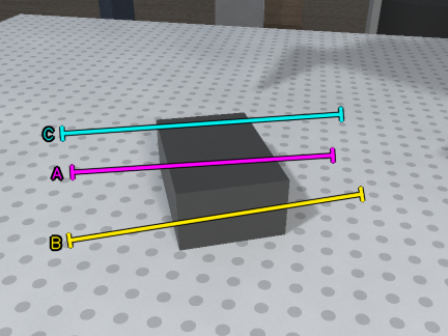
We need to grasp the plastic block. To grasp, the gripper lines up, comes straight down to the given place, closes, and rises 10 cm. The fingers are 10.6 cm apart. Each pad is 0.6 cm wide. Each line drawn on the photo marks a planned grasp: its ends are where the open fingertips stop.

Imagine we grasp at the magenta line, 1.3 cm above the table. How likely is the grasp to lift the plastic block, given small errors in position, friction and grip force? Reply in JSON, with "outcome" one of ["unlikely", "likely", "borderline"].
{"outcome": "likely"}
